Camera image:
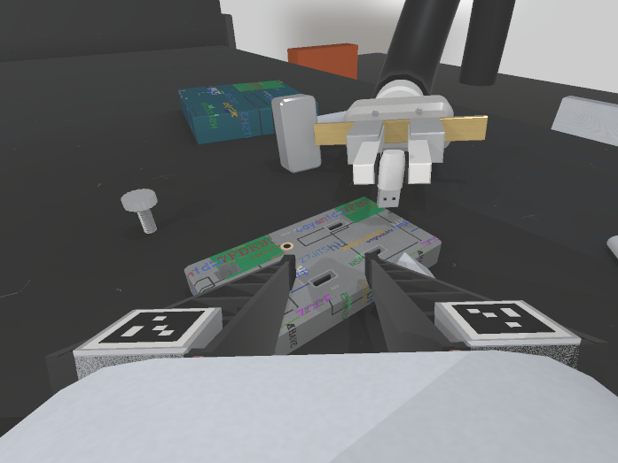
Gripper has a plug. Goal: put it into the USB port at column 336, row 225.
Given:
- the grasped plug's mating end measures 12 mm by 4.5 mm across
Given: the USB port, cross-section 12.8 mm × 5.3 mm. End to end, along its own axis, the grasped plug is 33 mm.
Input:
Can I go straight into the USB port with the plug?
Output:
Not yet. Twist the plug 30° anticlockwise, as seen from its upper end. Shift the plug 29 mm to the left and 9 mm toward the viewer. Then push it straight in.
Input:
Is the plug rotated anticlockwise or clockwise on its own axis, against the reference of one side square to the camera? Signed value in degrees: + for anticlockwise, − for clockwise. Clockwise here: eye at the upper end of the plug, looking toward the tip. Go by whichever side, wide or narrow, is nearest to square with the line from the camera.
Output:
19
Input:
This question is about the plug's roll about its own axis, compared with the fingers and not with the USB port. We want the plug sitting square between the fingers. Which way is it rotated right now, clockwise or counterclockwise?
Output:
Right now it's rotated counterclockwise, by 18°.
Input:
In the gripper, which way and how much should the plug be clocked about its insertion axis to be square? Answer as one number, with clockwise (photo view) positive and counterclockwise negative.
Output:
18°
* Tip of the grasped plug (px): [387, 205]
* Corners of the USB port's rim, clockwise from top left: [325, 226], [341, 219], [347, 223], [330, 230]
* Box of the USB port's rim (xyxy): [325, 219, 347, 230]
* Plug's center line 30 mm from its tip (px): [393, 157]
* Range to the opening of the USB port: 20.6 cm
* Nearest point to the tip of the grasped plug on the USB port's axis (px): [336, 210]
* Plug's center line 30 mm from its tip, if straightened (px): [392, 157]
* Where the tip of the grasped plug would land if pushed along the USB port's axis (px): [385, 220]
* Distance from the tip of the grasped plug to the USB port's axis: 31 mm
